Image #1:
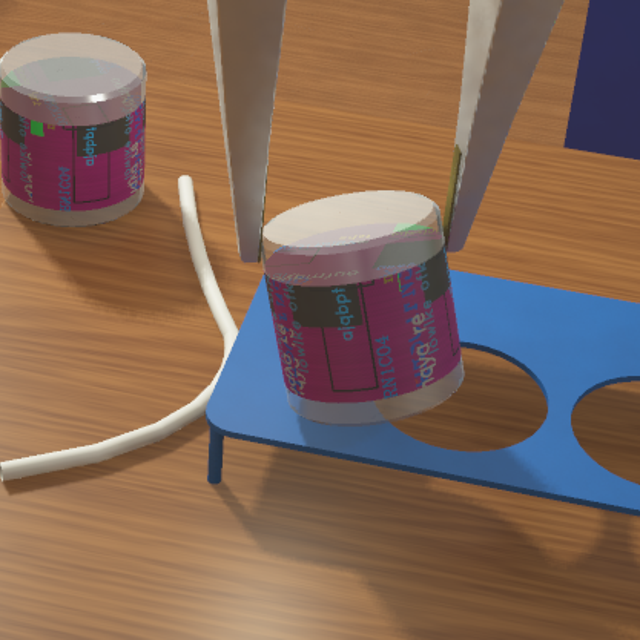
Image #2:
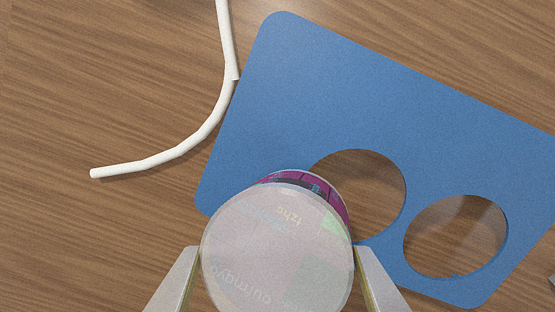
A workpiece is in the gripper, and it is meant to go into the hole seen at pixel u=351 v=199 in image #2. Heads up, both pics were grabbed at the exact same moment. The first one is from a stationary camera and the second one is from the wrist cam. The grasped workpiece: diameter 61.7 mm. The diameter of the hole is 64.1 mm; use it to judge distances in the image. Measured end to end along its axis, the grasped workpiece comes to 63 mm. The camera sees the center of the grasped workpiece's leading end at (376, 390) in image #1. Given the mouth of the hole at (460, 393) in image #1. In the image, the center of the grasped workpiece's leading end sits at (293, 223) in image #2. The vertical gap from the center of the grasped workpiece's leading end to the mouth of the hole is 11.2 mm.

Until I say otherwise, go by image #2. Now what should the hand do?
Tilt the workpiece's back end 6 degrees right and 20 degrees away from the camera, pivoting on its leading end. Shift the workpiece 35.0 mm right. Then slide it straight in.
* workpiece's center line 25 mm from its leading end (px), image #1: (365, 323)
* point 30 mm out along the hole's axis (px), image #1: (470, 326)
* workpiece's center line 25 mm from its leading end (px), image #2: (287, 236)
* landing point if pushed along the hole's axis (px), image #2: (293, 212)
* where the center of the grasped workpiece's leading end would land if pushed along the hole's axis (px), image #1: (373, 415)
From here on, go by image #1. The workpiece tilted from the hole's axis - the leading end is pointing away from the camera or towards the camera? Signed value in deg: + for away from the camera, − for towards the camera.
-14
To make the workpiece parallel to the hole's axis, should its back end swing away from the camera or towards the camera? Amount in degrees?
14 degrees towards
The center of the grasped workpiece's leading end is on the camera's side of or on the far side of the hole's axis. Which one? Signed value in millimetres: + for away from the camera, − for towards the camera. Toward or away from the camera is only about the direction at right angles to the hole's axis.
-19.2
